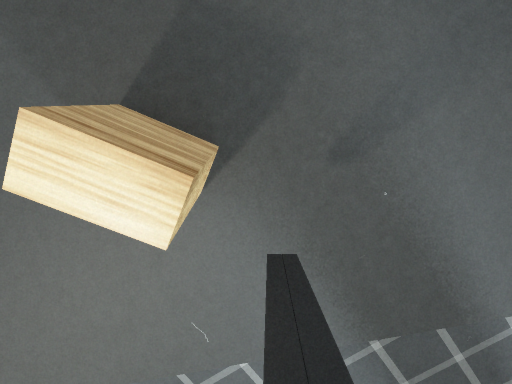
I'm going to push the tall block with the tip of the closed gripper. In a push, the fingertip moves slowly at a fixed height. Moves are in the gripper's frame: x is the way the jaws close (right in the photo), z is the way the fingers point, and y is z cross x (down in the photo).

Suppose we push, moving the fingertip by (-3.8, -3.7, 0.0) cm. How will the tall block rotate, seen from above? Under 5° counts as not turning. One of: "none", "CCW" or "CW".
CCW

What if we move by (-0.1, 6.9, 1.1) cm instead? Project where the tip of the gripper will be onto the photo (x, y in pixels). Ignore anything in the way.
(274, 375)

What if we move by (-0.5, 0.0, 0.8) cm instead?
(268, 251)
